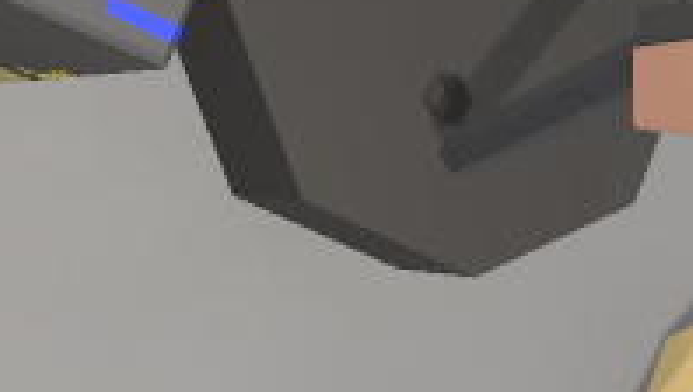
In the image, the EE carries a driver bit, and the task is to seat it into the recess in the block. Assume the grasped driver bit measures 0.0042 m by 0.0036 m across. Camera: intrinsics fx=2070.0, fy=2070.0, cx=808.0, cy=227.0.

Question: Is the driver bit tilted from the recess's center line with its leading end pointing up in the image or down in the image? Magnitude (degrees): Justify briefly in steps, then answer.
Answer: Leading end at x=459, y=154
30 mm back along its center line: x=623, y=72
If it were straight, that would be at x=640, y=155
The difference has a component of 83.0 px up in the image
At about 13.14 px/mm, that's 83.0 / 13.14 = 6.3 mm
Its back end leans asin(6.3 / 30) = 12° that way, so its leading end points down in the image
Answer: 12° down

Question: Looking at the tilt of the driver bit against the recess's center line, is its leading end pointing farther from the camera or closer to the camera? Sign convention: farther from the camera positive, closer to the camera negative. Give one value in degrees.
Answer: 2

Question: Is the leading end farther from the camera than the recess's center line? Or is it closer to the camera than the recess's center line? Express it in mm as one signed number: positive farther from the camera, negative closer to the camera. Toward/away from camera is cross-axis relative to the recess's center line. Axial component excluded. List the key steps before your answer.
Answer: Leading end at x=459, y=154, recess at x=451, y=98
Gap along the axis ≈ 9.7 mm
Pushed straight in, it lands at x=411, y=154
Its miss has a component of 41.8 px closer to the camera
Scale that way ≈ 9.89 px/mm
Offset = 41.8 / 9.89 = 4.2 mm
Answer: -4.2
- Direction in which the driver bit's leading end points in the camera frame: [-0.55, 0.18, 0.81]
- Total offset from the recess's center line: 6.6 mm
